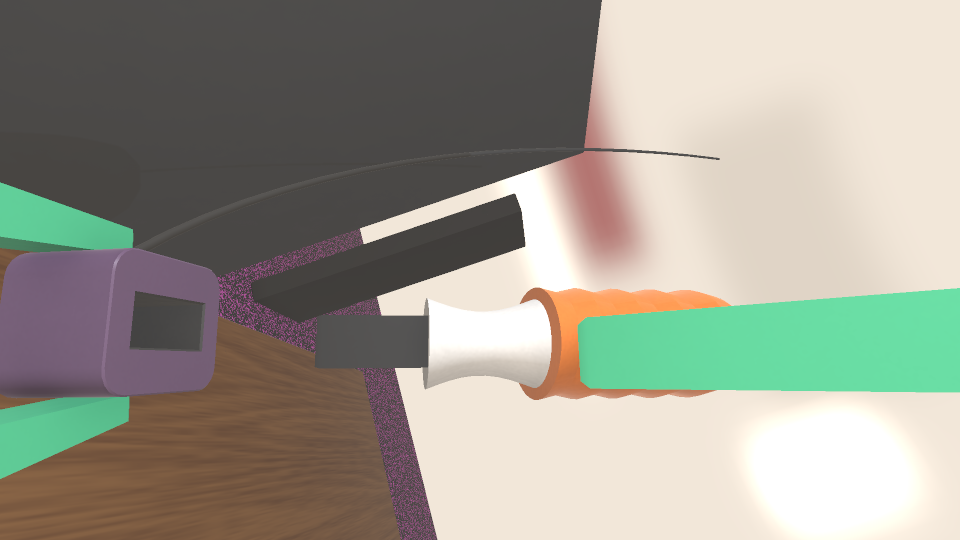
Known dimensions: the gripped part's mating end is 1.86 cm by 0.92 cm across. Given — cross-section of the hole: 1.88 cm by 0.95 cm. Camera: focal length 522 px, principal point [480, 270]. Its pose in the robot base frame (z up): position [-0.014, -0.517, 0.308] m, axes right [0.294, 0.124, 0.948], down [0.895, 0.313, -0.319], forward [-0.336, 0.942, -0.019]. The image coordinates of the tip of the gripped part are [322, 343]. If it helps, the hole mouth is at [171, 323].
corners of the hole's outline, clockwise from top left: [136, 293], [204, 304], [200, 349], [131, 347]
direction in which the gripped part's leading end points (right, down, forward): [-0.99, -0.02, -0.15]
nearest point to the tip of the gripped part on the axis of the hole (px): [318, 319]
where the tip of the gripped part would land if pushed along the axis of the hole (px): [178, 346]

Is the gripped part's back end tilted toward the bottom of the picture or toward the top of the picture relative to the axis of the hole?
down

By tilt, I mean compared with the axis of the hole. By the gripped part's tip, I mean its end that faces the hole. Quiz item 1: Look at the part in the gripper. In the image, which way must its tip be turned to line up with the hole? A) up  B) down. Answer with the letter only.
B

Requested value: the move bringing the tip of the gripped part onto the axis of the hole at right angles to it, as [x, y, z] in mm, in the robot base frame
[-3.7, -3.1, 1.2]

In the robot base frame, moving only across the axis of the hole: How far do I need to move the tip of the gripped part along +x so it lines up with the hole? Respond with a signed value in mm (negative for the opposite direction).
-4

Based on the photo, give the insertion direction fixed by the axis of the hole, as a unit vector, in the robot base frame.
[-0.30, 0.00, -0.95]

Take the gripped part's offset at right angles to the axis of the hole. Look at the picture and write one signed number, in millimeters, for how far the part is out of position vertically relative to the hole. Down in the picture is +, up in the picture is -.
+4 mm

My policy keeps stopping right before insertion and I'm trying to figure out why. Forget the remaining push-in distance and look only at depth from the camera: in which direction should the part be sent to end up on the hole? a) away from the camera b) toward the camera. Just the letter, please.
b

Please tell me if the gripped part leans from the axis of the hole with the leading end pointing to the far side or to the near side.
near side
